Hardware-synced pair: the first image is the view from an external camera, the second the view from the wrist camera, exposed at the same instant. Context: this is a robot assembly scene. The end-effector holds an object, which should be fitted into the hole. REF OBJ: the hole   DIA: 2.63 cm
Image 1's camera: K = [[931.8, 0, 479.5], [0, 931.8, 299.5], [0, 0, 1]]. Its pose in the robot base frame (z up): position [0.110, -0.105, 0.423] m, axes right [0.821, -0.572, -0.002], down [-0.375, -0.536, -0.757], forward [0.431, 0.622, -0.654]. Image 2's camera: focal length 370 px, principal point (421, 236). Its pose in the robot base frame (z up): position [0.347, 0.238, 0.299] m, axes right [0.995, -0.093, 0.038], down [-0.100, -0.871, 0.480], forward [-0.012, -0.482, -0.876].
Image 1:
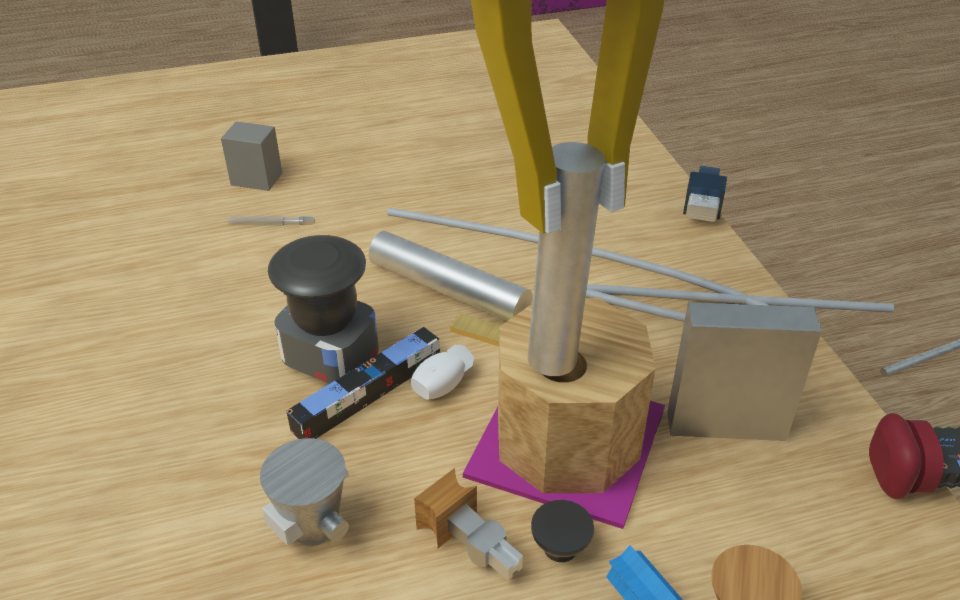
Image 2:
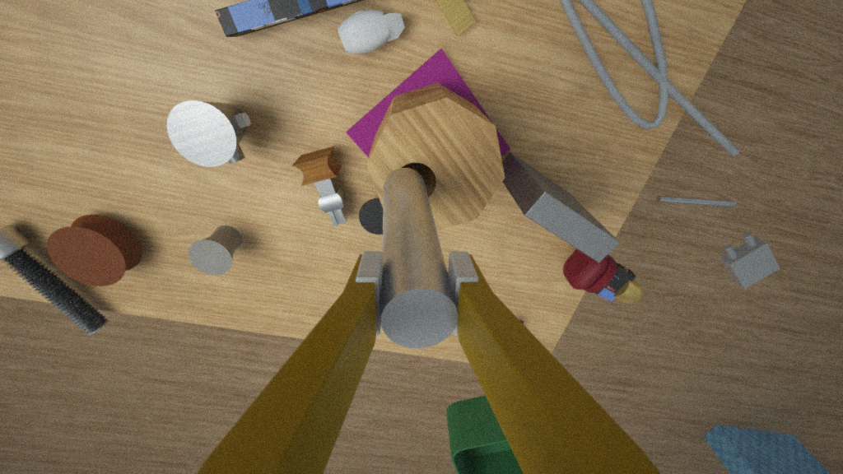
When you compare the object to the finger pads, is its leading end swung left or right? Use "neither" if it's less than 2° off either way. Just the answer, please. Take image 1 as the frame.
left
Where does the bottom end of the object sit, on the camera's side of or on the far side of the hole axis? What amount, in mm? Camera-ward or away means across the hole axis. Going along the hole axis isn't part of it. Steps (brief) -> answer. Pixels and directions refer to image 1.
Image 1: leading end at (552, 358), hole at (562, 364)
Image 2: leading end at (404, 187), hole at (415, 182)
Let g be the gap along the axis, d the offset away from image 1's camera, and s the offset to the right in image 1
s ≈ -5.5 mm
In image 1 it looks 2.5 mm out along the axis: 0.71 g + 0.7 d + 0.01 s = 2.5
In image 2 it looks 2.6 mm out along the axis: 0.35 g - 0.73 d + 0.59 s = 2.6
Solving: g = 7.8 mm, d = -4.3 mm
Answer: 4.3 mm to the camera's side
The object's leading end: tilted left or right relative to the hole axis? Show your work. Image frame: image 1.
Leading end at (552, 358)
50 mm back along its center line: (560, 283)
If it were straight, that would be at (557, 284)
The difference has a component of 3.8 px right
At about 2.08 px/mm, that's 3.8 / 2.08 = 1.8 mm
Its rear end leans asin(1.8 / 50) = 2° that way, so its leading end points left
Answer: left
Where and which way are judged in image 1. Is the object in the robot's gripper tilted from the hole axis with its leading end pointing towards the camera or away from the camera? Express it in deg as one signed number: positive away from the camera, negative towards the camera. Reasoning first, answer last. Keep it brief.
If it were straight, the object would be seen about 46° from end-on
It's seen about 47° from end-on
Its rear end leans 47 - 46 = 1° away from the camera, so its leading end points towards the camera
Answer: -1
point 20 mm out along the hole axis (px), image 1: (564, 336)
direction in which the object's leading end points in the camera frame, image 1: [-0.04, 0.77, 0.64]
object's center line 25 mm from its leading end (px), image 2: (406, 204)
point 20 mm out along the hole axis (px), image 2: (416, 194)
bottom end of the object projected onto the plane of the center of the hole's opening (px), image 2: (404, 183)
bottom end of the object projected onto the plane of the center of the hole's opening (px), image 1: (551, 369)
